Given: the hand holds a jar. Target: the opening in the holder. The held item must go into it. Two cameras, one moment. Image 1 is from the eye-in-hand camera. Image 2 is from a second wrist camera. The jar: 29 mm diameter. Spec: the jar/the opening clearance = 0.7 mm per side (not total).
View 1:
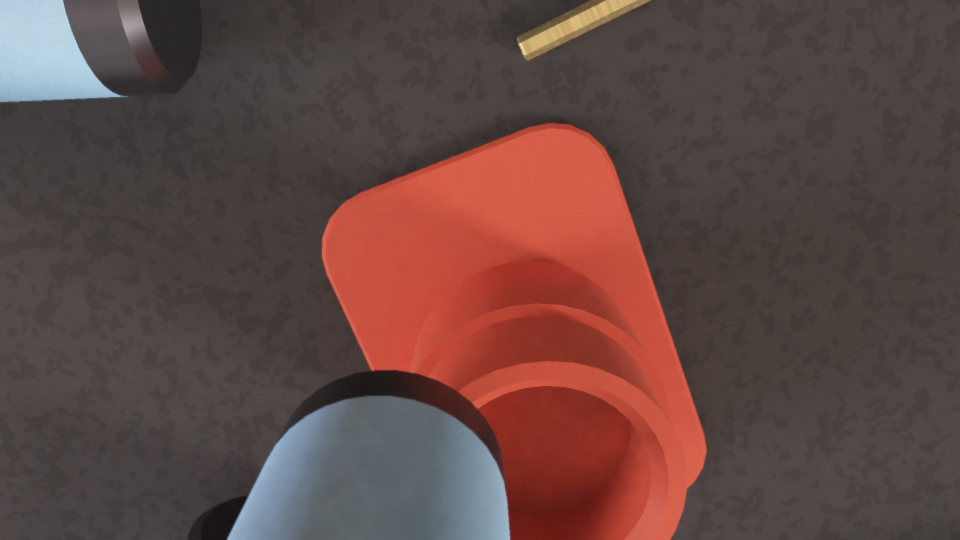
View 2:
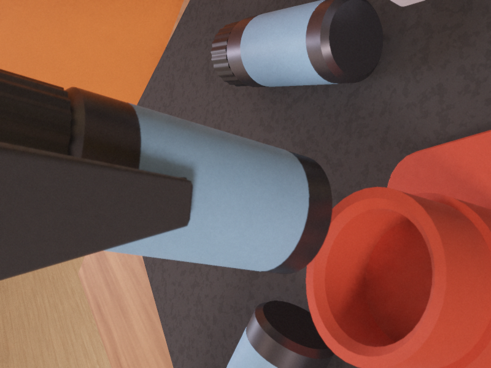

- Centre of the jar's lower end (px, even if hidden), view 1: (390, 467)
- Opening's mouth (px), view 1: (546, 491)
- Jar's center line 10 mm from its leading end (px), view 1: (381, 513)
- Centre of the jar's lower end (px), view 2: (295, 215)
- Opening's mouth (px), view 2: (367, 274)
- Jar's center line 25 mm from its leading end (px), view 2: (209, 196)
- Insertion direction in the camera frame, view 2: [0.80, 0.19, 0.57]
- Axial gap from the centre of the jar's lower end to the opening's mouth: 6.6 mm
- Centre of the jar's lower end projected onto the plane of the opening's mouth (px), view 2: (315, 219)
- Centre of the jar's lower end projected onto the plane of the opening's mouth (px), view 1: (395, 441)
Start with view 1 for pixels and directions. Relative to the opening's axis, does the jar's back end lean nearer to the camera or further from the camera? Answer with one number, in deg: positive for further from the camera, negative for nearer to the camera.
0
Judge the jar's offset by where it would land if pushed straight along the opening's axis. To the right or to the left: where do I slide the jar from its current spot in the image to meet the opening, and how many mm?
To the right, 20.8 mm
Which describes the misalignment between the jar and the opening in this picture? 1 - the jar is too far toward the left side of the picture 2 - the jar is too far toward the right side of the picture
1
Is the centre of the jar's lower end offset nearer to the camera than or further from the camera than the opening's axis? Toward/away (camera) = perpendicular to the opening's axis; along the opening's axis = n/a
Nearer
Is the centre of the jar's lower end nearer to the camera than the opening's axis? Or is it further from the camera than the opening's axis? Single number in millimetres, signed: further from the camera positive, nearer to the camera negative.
-7.9
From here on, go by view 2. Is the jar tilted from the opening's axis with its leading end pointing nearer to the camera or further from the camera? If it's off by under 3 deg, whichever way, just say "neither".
neither
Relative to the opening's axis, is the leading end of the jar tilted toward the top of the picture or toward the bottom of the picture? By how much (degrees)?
0 deg
